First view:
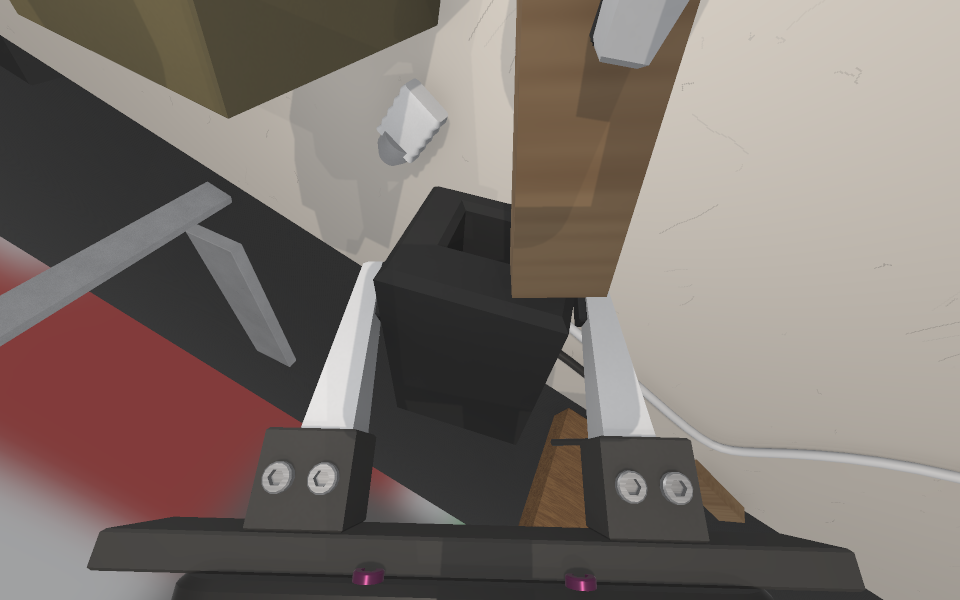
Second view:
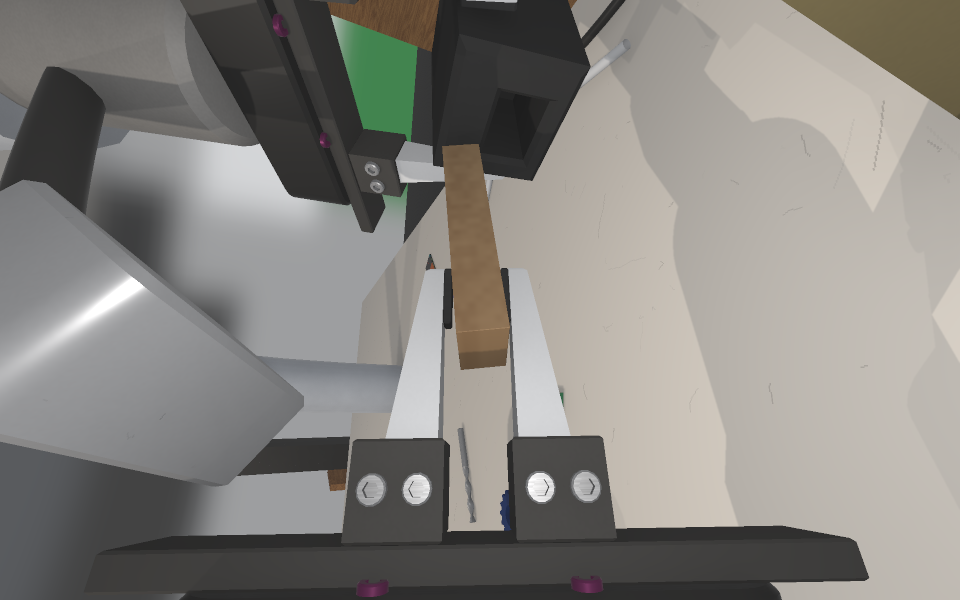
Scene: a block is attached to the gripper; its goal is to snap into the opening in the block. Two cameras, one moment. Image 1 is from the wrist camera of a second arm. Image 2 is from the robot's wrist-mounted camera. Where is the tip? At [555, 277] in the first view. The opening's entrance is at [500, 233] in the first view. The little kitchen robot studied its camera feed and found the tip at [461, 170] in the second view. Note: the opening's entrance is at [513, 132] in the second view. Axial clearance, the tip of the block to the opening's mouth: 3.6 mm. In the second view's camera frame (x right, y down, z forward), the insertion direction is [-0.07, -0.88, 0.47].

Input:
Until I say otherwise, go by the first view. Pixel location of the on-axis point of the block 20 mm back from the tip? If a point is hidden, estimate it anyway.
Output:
[570, 184]
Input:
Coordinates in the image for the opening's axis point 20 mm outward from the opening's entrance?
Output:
[515, 150]
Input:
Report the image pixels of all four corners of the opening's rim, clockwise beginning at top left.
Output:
[466, 205], [550, 226], [540, 266], [446, 242]
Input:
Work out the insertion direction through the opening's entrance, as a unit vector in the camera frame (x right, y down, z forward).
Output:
[-0.09, 0.63, 0.77]
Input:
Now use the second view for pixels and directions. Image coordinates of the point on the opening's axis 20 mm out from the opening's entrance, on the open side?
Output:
[522, 183]
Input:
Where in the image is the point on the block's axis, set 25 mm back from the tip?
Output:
[468, 227]
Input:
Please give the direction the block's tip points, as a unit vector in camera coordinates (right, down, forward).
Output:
[-0.10, -0.81, 0.58]
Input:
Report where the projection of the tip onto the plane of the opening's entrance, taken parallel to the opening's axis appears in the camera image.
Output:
[461, 161]
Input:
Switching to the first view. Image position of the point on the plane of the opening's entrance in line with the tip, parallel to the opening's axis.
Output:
[551, 289]
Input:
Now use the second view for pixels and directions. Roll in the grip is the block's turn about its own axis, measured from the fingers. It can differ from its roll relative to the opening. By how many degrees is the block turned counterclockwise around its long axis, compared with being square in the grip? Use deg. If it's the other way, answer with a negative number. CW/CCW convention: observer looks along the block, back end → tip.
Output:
1
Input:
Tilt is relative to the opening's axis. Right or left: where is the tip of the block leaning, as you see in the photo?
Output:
left
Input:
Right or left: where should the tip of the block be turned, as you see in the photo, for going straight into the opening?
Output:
right
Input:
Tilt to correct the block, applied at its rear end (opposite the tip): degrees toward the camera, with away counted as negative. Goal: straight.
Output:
-7°
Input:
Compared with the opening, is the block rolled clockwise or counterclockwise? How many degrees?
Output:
15 degrees counterclockwise
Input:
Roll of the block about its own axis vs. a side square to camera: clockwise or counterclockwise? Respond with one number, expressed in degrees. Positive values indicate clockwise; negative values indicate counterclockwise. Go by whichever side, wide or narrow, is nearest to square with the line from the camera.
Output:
3
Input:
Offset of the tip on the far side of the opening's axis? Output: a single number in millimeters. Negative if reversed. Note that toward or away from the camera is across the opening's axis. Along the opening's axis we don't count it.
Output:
8.2
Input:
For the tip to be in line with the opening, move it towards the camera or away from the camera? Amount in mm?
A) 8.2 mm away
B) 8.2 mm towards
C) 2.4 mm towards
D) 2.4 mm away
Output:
B
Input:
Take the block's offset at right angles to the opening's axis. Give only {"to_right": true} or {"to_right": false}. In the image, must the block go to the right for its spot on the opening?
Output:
{"to_right": true}
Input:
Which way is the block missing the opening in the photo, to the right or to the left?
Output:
It's missing it to the left.
